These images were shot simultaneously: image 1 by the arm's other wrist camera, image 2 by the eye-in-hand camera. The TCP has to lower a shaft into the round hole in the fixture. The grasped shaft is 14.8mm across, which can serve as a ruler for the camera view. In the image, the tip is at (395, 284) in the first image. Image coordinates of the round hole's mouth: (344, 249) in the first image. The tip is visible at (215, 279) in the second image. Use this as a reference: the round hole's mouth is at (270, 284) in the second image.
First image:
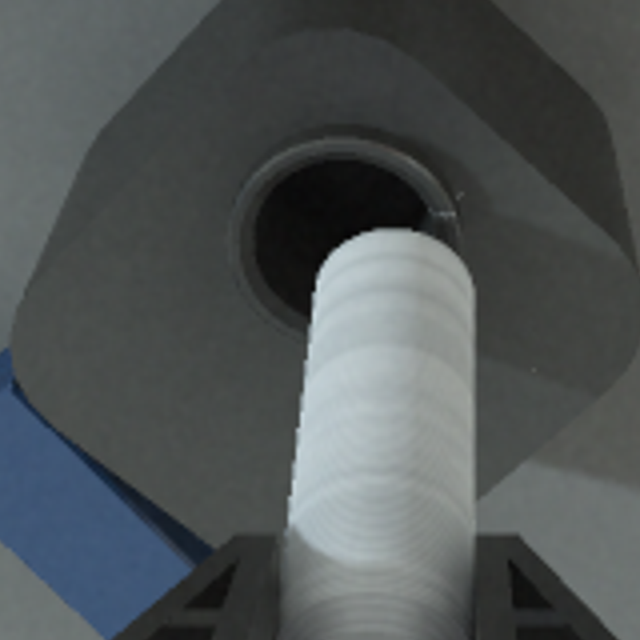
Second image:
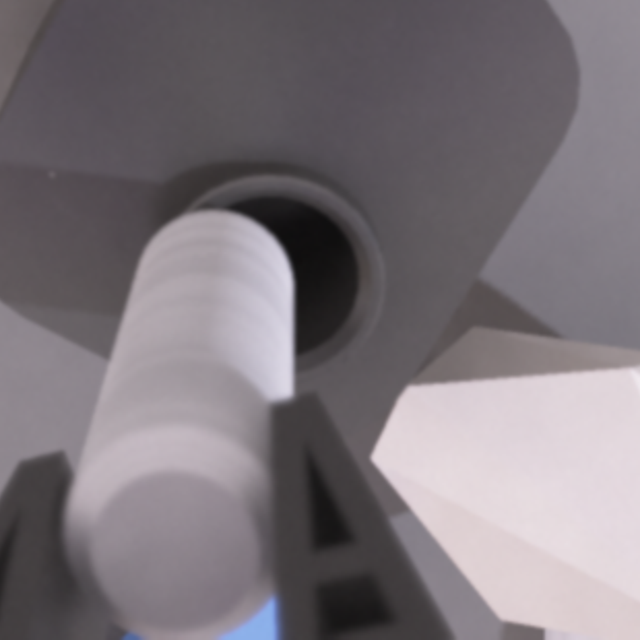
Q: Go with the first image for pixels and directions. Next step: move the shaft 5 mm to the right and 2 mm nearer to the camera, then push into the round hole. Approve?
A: Not yet. That move goes the wrong way. Tilt the shaft's back end 7° nearer to the camera, pivoting on its tip. Move the shaft 5 mm to the left and 2 mm nearer to the camera. Then push it straight in.
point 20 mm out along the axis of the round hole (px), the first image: (332, 352)
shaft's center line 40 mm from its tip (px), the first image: (378, 578)
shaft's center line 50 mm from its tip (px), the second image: (176, 542)
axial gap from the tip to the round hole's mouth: 2 mm
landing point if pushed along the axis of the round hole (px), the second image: (215, 270)
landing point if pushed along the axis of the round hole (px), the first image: (395, 275)
